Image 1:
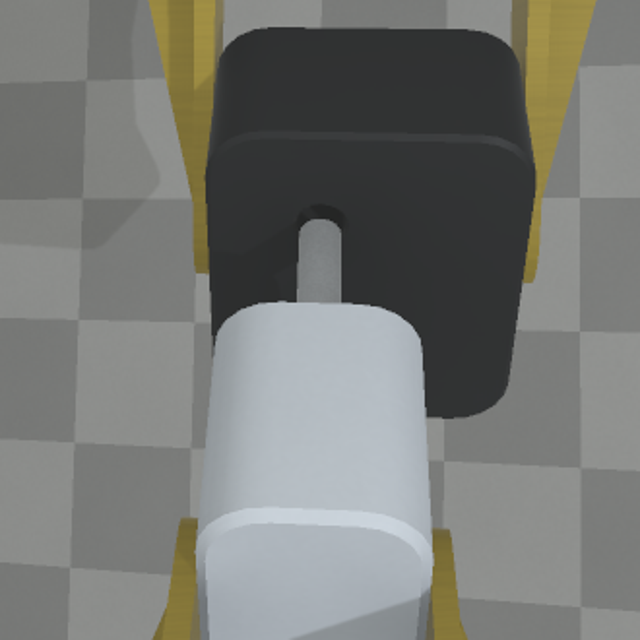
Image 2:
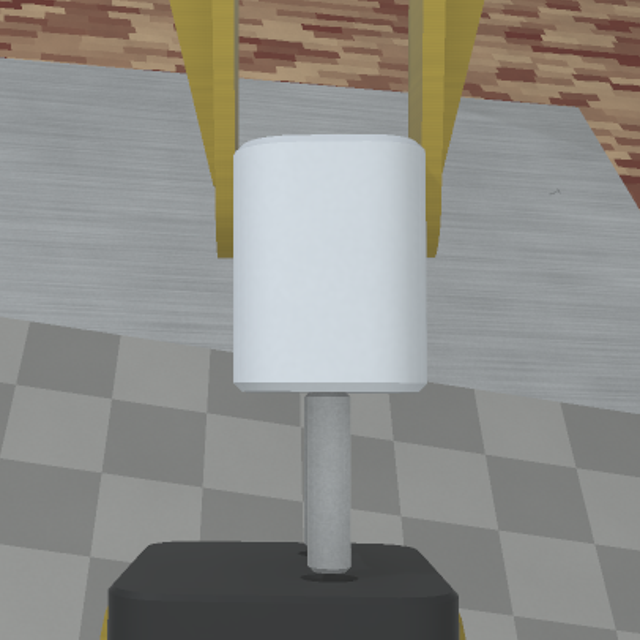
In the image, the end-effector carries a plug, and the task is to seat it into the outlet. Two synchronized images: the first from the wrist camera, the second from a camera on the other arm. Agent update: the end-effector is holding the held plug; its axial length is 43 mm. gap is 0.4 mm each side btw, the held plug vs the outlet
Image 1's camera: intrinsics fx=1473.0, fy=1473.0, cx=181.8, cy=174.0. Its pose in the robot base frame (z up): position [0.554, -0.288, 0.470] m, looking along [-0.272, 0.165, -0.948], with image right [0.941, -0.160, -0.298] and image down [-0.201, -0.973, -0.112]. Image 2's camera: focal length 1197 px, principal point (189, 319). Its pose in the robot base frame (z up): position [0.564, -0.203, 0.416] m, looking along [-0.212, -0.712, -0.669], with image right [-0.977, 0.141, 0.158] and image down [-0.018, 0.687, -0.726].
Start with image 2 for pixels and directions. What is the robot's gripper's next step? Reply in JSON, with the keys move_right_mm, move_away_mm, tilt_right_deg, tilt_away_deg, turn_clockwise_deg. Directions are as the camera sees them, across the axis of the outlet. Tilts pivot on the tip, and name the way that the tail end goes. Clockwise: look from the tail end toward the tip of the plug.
{"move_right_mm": 0.0, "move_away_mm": -0.3, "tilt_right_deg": 0, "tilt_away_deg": 0, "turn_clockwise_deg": 0}
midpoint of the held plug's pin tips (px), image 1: (318, 296)
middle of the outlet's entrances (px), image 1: (319, 290)
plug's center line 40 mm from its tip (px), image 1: (312, 612)
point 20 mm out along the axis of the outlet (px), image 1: (316, 430)
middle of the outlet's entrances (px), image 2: (326, 565)
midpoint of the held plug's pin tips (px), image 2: (325, 558)
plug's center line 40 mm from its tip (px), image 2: (324, 196)
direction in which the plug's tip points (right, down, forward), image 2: [0.00, 1.00, -0.07]
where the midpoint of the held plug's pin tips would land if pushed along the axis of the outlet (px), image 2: (326, 564)
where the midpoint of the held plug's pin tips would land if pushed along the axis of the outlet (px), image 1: (319, 292)
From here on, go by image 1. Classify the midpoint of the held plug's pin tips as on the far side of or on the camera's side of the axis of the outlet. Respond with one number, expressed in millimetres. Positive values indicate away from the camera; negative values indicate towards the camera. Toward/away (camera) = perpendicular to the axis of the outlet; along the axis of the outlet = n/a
0.3
